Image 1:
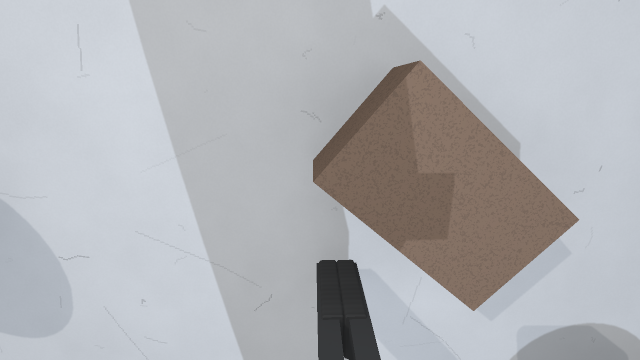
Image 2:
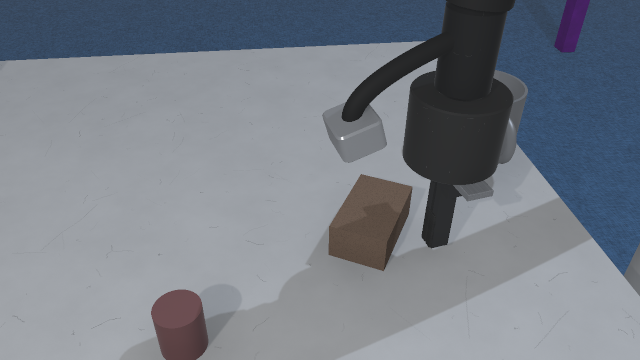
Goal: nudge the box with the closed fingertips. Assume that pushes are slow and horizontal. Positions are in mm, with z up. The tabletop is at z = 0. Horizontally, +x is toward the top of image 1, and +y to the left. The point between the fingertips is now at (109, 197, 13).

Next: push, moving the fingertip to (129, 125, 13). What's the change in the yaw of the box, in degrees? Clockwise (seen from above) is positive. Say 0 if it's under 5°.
-36
